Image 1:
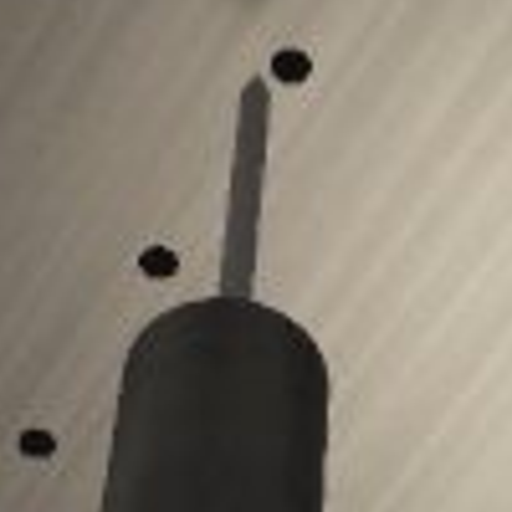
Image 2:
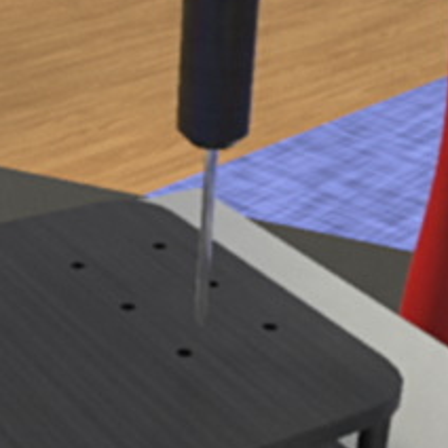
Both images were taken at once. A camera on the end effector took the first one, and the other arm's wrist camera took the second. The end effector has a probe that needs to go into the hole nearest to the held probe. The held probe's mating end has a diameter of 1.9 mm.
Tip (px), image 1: (257, 75)
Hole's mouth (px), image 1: (291, 66)
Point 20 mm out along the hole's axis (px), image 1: (277, 235)
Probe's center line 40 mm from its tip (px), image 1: (217, 465)
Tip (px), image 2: (200, 327)
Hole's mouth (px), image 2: (184, 352)
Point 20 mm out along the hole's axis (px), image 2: (190, 238)
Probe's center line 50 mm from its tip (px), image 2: (220, 12)
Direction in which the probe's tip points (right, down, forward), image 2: [-0.08, 0.88, 0.48]
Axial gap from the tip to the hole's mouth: 4.1 mm
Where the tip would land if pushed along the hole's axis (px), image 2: (198, 350)
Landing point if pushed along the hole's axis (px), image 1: (261, 43)
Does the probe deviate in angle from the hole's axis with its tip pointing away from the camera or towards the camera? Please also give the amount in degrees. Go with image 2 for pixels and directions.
0.0°
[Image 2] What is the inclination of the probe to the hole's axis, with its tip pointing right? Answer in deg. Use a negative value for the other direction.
0.0
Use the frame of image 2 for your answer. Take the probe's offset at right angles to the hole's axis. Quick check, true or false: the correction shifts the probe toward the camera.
True
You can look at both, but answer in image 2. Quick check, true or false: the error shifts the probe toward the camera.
False
